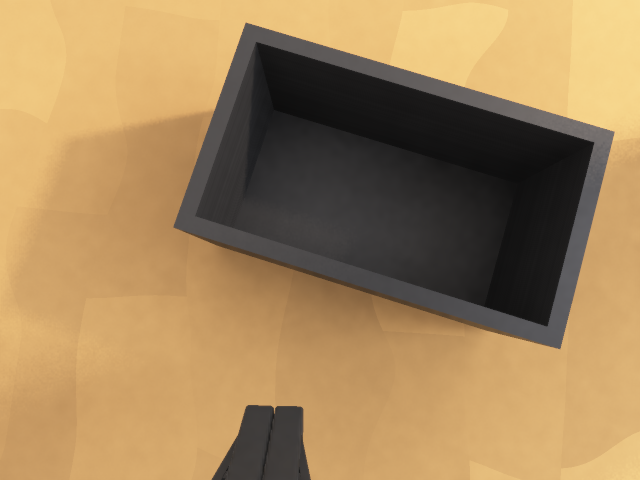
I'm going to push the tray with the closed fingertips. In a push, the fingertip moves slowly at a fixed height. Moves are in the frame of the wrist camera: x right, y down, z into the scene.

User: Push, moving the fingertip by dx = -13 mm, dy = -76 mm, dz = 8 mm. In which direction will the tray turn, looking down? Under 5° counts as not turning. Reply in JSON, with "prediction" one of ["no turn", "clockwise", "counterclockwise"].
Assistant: {"prediction": "clockwise"}
